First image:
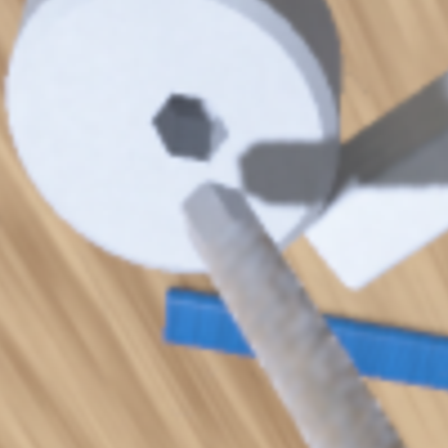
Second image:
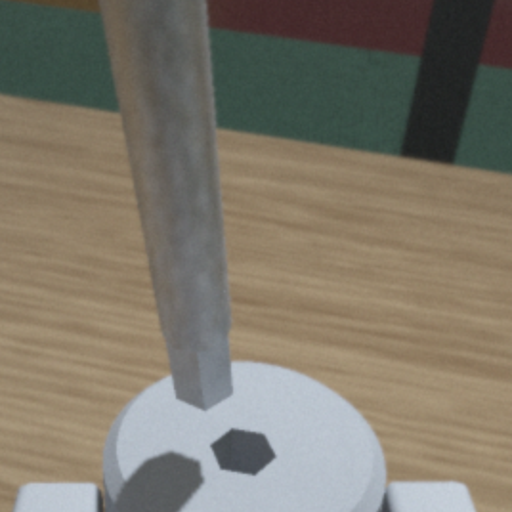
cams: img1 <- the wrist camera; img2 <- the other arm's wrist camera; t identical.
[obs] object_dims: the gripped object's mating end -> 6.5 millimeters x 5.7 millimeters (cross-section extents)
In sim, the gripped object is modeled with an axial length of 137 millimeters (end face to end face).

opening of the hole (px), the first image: [190, 128]
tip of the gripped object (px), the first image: [213, 212]
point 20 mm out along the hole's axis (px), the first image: [175, 241]
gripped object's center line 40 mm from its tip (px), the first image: [339, 417]
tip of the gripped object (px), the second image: [204, 384]
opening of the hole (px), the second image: [243, 450]
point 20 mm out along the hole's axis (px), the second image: [251, 286]
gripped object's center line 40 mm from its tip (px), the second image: [157, 33]
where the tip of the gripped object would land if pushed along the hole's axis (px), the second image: [202, 448]
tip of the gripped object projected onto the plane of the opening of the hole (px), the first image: [218, 165]
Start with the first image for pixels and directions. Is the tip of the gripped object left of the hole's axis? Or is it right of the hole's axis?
right
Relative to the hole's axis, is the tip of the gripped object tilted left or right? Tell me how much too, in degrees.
left, 16.4°
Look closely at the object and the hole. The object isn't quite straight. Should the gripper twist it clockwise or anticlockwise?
anticlockwise
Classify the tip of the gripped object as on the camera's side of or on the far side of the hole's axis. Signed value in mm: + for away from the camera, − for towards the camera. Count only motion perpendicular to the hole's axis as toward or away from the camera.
3.1
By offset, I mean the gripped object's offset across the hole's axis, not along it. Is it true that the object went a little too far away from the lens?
Yes
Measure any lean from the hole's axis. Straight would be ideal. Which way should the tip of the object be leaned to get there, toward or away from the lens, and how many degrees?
Toward the lens, 9.7°
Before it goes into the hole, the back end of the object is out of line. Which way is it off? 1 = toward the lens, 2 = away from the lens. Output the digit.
1
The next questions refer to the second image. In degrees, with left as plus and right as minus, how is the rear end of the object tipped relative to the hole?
+4.4°
